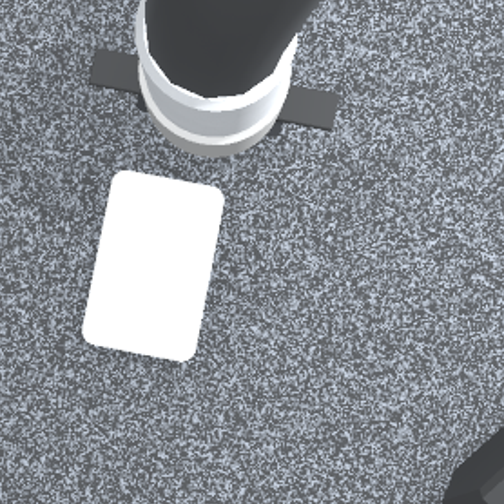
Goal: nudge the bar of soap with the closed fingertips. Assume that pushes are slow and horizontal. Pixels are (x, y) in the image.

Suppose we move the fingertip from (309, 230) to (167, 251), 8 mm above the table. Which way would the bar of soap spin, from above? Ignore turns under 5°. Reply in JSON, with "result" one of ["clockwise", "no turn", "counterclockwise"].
{"result": "counterclockwise"}
